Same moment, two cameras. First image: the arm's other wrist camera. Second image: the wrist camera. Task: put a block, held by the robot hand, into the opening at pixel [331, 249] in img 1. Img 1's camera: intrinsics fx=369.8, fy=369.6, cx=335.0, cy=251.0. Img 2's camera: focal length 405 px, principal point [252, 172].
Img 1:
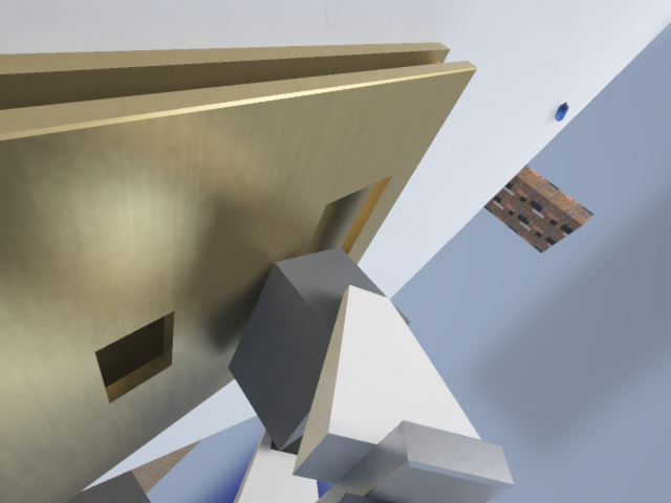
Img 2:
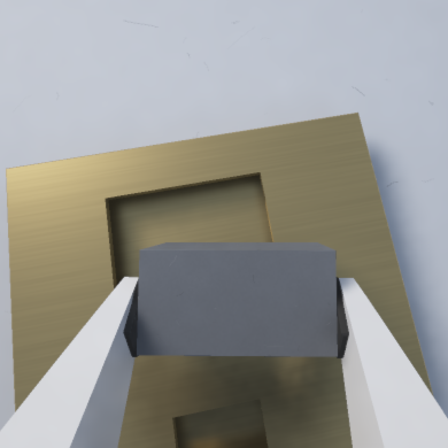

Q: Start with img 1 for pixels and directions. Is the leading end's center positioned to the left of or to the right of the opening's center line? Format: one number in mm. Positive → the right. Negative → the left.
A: -26.8
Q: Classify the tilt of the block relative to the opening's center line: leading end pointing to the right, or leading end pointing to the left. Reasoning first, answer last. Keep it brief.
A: Leading end at [281, 309]
20 mm back along its center line: [316, 355]
If it were straight, that would be at [320, 353]
The difference has a component of 3.6 px to the left
At about 3.14 px/mm, that's 3.6 / 3.14 = 1.1 mm
Its back end leans asin(1.1 / 20) = 3° that way, so its leading end points to the right
So: Right
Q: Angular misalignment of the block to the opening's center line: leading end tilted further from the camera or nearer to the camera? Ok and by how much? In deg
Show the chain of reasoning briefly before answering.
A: Leading end at [281, 309]
20 mm back along its center line: [316, 355]
If it were straight, that would be at [320, 353]
The difference has a component of 1.5 px nearer to the camera
At about 0.52 px/mm, that's 1.5 / 0.52 = 2.9 mm
Its back end leans asin(2.9 / 20) = 8° that way, so its leading end points further from the camera
So: 8 deg further
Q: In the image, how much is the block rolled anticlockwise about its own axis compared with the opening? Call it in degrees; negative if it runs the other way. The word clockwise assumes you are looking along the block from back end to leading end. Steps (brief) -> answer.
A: Across its leading end, its midline runs from [248, 321] to [310, 299]
Matched to the opening, that would run from [246, 325] to [312, 294]
So it's rolled about 10° clockwise
So: -10
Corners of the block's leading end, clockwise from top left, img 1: [274, 262], [340, 246], [286, 341], [227, 367]
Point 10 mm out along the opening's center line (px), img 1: [351, 269]
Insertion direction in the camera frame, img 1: [-0.68, -0.67, 0.29]
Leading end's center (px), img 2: [242, 282]
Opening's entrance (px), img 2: [190, 228]
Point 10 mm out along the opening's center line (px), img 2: [187, 224]
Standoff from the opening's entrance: 3.5 mm
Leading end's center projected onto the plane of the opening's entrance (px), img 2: [242, 282]
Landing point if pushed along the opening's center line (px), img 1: [275, 302]
